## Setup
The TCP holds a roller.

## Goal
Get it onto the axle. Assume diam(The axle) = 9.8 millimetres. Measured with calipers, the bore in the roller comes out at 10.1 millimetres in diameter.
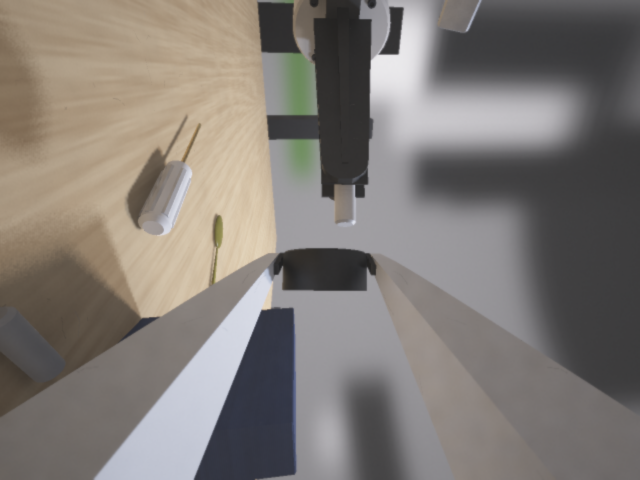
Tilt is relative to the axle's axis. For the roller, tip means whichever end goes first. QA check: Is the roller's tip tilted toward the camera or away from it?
The tip is tilted 5° toward the camera.
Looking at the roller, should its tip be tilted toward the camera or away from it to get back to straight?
away
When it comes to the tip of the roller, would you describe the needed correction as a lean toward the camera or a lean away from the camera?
Away
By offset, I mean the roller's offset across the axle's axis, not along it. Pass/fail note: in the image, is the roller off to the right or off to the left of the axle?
Off to the left
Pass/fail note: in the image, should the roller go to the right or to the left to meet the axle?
To the right
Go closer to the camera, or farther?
Closer.
